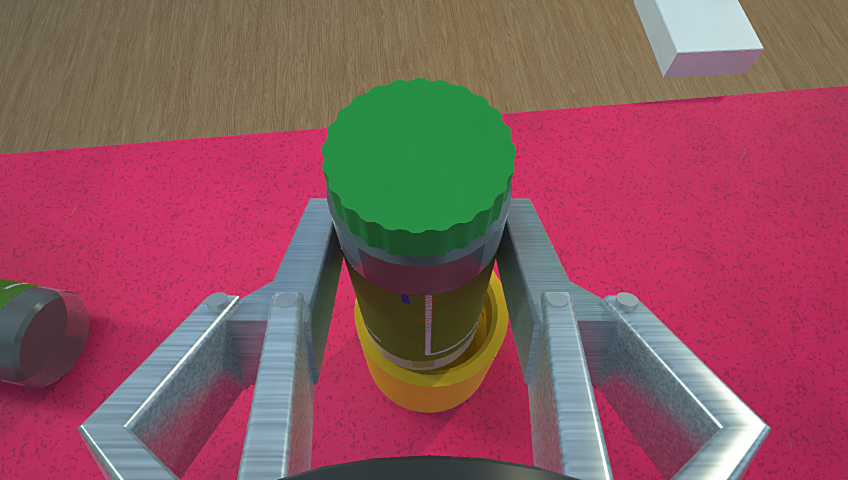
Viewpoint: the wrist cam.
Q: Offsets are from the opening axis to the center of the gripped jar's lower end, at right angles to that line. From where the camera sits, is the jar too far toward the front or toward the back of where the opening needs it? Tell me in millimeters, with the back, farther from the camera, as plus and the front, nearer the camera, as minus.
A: -4 mm
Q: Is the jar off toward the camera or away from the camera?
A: toward the camera
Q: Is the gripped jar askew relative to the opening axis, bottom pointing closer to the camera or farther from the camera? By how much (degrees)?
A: Closer, 1°
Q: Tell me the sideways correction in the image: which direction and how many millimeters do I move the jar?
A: Right, 4 mm
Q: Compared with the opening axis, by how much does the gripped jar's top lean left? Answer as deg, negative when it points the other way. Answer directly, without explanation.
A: 1
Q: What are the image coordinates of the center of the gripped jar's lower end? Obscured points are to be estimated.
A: (421, 315)
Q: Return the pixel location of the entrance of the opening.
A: (431, 308)
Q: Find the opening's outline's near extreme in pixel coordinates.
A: (427, 369)
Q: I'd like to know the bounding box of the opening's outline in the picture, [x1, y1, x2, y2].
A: [369, 253, 492, 369]
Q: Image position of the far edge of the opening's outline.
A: (434, 253)
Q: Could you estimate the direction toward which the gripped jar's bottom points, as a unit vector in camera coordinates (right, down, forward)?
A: [0.02, 0.48, 0.88]
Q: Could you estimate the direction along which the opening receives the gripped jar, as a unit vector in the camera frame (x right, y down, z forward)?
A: [0.00, 0.47, 0.88]
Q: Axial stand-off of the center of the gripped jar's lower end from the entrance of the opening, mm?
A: 2 mm
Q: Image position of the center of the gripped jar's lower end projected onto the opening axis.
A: (431, 307)
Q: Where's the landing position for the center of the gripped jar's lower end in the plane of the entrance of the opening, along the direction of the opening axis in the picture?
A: (421, 316)
